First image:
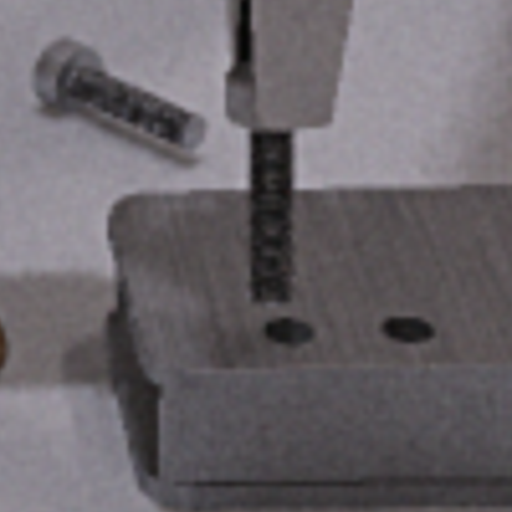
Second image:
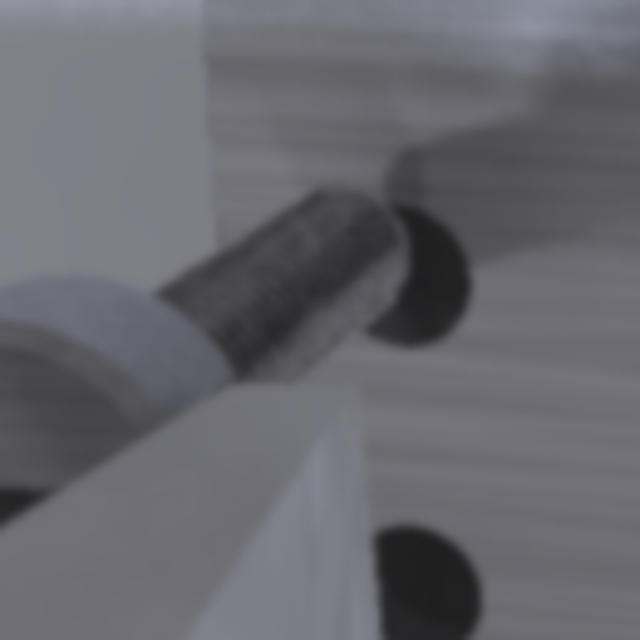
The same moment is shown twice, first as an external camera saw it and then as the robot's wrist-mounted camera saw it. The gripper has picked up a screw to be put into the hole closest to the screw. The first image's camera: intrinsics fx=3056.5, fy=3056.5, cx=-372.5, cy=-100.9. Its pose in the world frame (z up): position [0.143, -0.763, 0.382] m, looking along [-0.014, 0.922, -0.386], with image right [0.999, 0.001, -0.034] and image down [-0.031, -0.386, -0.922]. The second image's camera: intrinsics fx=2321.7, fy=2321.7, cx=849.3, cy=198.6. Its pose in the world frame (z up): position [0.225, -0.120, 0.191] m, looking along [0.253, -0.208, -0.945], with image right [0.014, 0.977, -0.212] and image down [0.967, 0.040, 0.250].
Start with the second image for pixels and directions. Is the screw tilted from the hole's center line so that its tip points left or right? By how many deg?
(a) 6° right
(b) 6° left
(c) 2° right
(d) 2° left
b
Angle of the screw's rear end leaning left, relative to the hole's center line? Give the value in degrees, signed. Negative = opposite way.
-6
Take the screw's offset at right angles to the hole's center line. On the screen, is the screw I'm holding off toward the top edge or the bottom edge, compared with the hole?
top
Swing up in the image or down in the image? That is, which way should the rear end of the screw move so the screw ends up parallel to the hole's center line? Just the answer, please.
Down
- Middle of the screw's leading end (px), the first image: (270, 298)
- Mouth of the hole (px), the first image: (289, 331)
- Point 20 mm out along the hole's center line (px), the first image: (293, 250)
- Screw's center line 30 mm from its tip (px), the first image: (270, 168)
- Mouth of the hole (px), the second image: (401, 277)
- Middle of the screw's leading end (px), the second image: (344, 250)
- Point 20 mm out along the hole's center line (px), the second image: (282, 361)
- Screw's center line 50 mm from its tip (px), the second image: (19, 498)
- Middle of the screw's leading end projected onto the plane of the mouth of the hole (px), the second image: (393, 219)
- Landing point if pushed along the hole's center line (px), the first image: (268, 332)
